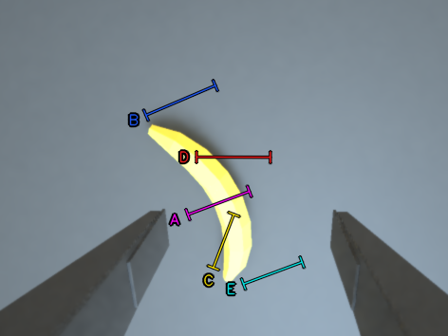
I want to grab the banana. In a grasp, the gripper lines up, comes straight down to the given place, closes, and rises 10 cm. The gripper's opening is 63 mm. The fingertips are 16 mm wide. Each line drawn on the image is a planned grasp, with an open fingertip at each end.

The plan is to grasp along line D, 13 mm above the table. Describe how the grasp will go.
A finger hits the banana on the way in.
